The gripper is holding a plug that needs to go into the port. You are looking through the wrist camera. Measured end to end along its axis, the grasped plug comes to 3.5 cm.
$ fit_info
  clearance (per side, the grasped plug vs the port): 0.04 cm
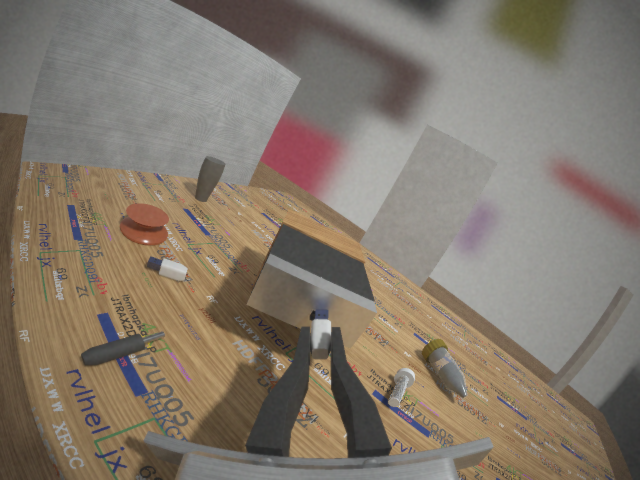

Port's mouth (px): [316, 317]
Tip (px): [322, 313]
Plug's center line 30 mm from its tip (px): [320, 348]
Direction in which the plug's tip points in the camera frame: [0.04, -0.44, 0.90]
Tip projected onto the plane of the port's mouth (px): [322, 313]
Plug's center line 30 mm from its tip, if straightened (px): [321, 344]

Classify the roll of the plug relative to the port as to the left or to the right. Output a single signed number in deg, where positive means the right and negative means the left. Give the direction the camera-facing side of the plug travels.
-26.7

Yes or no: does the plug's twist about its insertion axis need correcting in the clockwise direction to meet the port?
Yes

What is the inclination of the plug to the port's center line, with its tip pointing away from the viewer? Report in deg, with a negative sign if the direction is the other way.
-6.1

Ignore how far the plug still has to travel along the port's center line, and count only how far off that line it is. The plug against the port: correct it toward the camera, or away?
away

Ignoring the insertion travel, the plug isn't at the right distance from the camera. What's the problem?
It's too close to the camera.
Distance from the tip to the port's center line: 5 mm
